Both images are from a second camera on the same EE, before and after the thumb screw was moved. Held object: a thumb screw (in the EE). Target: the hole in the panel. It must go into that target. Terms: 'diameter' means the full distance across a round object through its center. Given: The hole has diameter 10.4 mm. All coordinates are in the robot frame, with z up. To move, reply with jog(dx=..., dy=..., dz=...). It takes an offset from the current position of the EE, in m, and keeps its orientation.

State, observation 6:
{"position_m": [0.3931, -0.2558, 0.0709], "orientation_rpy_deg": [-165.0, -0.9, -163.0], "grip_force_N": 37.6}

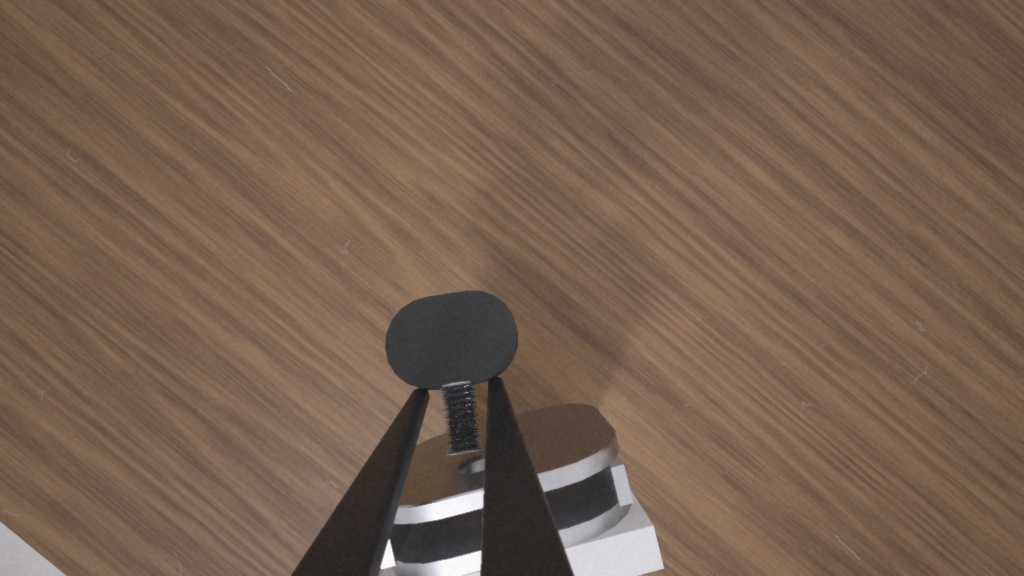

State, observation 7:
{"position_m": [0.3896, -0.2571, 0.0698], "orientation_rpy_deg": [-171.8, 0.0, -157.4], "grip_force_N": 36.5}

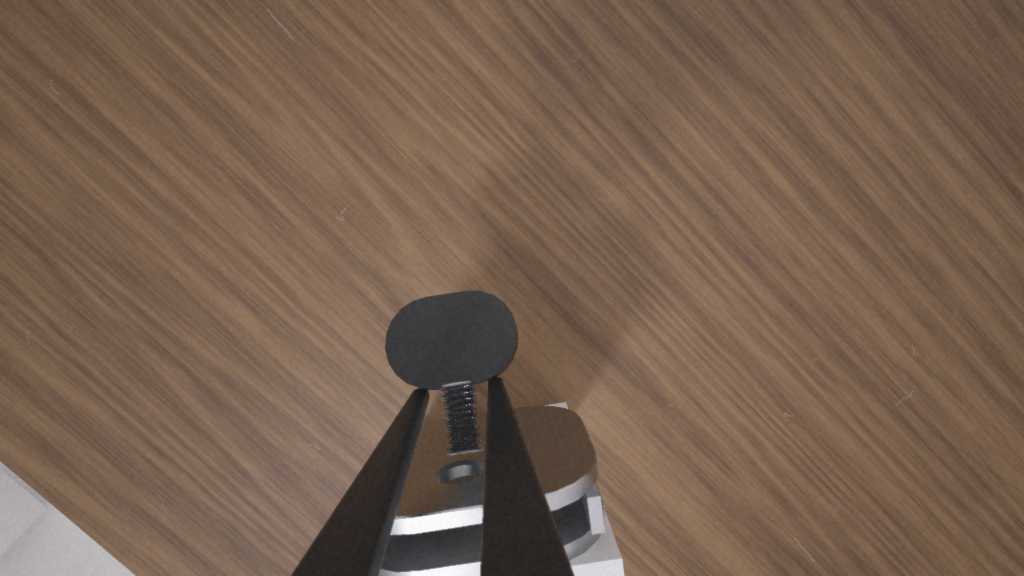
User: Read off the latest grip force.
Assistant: 36.5 N

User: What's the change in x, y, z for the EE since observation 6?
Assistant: [-0.0035, -0.0013, -0.0011]
